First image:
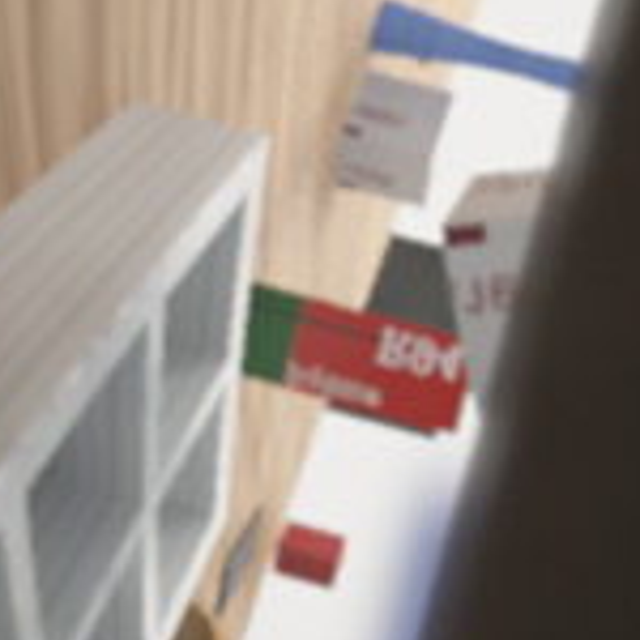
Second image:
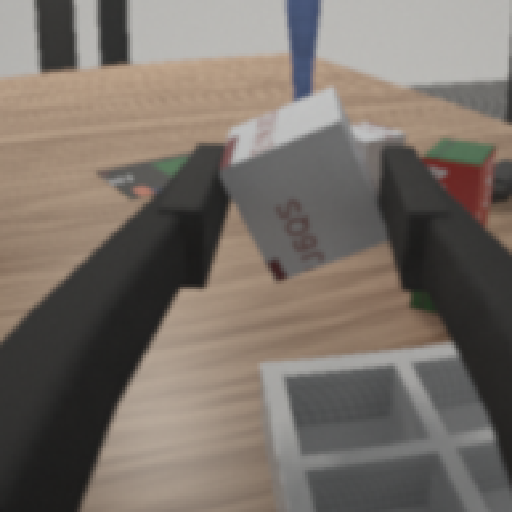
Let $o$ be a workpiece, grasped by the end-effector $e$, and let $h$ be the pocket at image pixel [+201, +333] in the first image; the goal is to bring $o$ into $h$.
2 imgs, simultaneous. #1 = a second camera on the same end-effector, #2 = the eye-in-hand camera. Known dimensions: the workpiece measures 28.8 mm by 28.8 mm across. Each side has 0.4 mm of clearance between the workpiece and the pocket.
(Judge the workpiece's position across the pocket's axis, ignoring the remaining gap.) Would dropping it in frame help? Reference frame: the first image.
Yes

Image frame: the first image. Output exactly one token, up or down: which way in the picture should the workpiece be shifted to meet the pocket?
down

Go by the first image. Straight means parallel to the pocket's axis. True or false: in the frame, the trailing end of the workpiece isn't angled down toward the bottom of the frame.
True

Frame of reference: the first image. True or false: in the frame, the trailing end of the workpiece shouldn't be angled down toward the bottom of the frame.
False

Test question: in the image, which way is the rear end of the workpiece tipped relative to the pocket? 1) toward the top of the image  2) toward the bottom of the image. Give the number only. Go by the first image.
1

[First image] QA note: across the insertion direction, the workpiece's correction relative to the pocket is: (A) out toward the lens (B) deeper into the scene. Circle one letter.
A

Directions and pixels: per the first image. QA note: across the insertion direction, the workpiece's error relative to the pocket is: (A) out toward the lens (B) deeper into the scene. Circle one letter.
B

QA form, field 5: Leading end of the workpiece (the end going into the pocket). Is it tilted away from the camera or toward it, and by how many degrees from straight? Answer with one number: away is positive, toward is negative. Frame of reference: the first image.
13°
